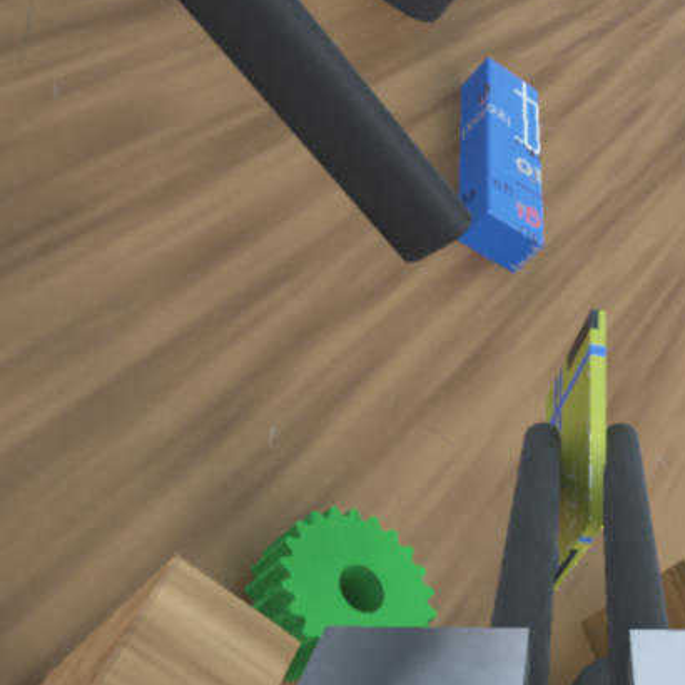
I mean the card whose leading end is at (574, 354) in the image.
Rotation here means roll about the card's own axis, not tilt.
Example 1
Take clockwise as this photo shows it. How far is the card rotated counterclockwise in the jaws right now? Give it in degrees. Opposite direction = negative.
-16
